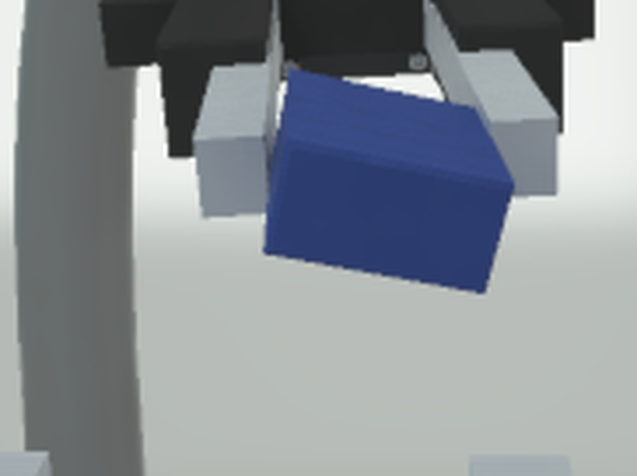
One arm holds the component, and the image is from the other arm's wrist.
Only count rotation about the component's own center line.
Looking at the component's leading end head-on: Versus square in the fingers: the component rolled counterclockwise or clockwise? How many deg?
Clockwise, 15 deg
